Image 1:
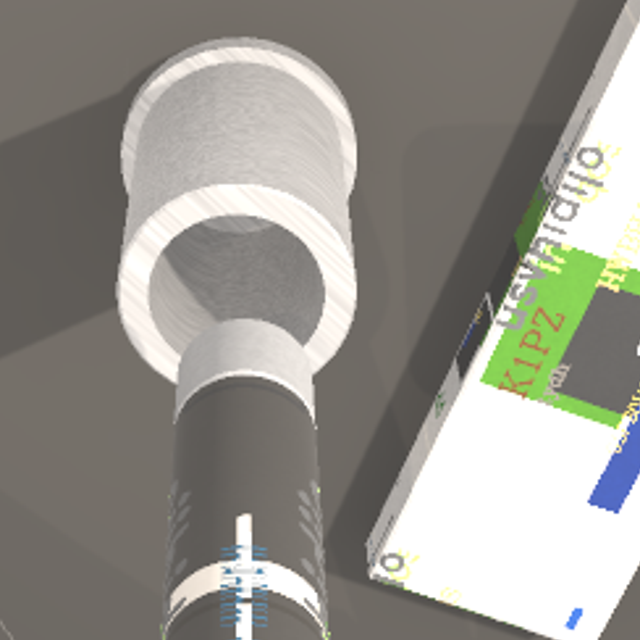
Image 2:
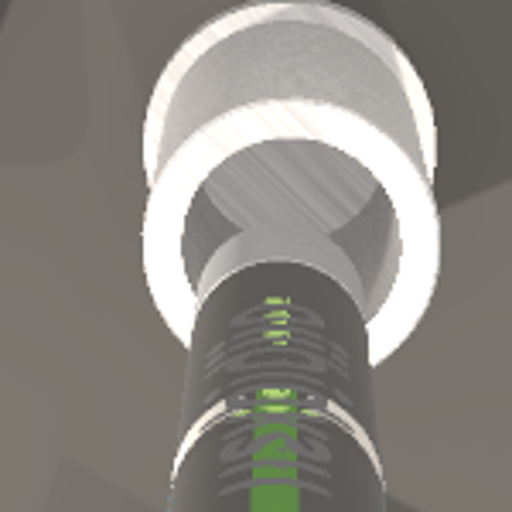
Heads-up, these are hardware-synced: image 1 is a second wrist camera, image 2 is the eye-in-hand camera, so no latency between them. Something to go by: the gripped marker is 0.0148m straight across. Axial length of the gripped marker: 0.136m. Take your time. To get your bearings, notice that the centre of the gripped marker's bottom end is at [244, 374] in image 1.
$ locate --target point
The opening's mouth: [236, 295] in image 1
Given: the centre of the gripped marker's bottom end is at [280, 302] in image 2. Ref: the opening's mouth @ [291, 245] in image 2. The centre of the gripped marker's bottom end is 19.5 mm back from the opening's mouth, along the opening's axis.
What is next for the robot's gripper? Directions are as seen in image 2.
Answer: It's lined up and straight, so guide it straight in.
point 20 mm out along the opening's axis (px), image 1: [234, 376]
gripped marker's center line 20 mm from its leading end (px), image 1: [244, 469]
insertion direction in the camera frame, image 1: [0.04, -0.43, 0.90]
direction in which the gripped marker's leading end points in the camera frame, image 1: [0.04, -0.43, 0.90]
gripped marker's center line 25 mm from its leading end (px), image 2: [278, 391]
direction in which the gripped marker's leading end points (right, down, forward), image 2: [0.05, -0.09, 0.99]
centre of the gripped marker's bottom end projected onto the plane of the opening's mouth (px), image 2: [280, 245]
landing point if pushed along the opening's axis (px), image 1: [245, 296]
